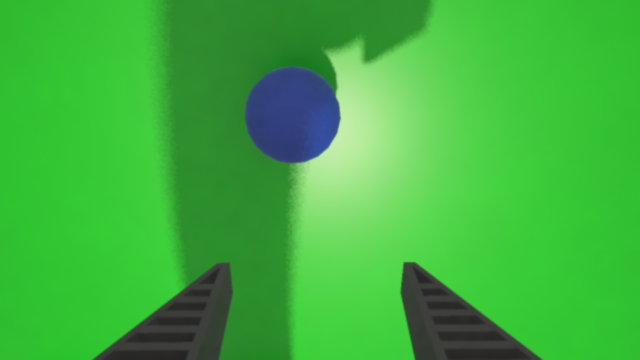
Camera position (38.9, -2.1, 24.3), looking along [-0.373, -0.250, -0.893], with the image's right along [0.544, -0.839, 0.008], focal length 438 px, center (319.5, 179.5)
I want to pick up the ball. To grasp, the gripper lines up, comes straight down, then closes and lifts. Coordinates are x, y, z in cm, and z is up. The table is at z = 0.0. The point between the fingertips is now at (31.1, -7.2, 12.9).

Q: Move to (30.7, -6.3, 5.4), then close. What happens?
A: The fingers miss it, and close on air.
